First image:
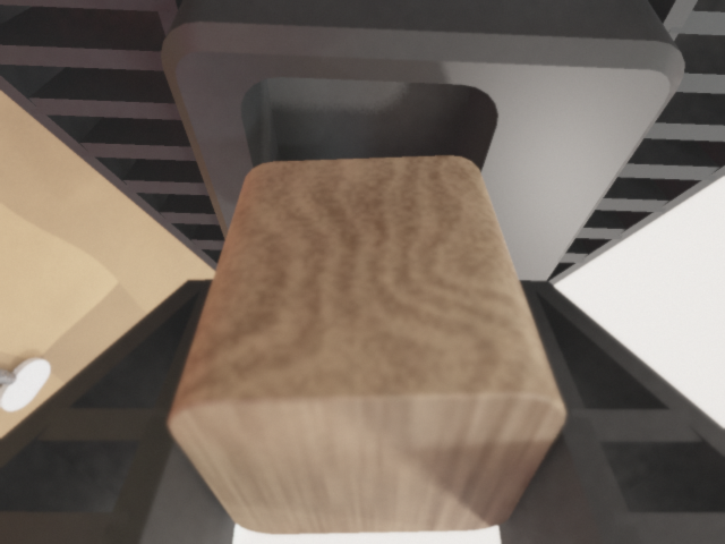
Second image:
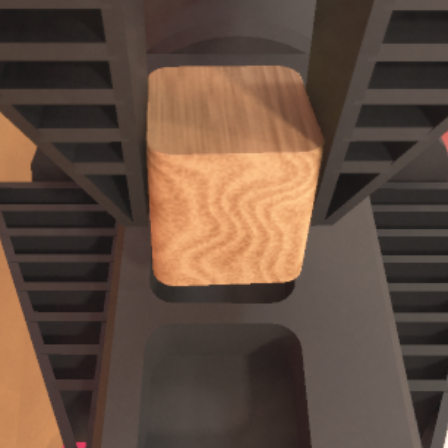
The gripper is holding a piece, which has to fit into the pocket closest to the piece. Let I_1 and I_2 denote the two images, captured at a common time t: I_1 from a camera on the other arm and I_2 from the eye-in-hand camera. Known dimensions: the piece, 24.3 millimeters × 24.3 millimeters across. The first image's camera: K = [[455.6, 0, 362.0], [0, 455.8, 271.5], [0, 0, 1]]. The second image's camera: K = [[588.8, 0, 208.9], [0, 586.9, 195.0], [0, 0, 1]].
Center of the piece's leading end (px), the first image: (365, 251)
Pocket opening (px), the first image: (366, 180)
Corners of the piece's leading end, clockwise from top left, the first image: (235, 161), (487, 153), (459, 316), (277, 321)
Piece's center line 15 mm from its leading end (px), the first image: (366, 361)
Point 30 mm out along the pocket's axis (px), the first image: (360, 446)
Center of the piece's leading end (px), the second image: (223, 232)
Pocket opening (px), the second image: (221, 240)
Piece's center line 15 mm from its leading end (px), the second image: (226, 164)
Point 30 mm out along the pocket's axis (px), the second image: (225, 129)
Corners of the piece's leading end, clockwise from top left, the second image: (154, 189), (281, 186), (305, 282), (153, 287)
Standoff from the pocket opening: 0.8 cm
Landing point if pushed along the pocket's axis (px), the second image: (222, 255)
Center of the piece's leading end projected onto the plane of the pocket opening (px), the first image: (366, 200)
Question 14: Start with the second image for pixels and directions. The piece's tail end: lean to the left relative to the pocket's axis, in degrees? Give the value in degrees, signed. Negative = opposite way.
-1
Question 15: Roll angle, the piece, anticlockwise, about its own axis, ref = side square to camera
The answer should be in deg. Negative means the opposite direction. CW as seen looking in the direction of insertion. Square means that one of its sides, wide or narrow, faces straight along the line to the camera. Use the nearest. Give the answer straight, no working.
+7
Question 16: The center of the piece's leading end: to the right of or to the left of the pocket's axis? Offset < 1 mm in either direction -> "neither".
neither
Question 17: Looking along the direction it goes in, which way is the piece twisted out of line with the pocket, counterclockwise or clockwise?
It's twisted 4° counterclockwise out of line.
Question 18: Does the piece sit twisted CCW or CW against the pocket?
It sits twisted 4° CCW.
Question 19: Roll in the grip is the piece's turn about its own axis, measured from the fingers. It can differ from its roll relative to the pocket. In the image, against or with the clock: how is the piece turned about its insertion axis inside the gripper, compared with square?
against the clock
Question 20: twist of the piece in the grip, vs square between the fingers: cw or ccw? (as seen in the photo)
ccw
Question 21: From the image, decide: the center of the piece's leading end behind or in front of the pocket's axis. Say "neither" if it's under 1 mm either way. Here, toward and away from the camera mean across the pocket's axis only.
In front
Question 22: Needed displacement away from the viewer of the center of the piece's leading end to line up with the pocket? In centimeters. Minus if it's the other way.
+0.3
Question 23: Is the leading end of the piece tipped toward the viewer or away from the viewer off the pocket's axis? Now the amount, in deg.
Toward, 12 degrees
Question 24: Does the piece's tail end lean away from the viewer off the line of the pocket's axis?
Yes
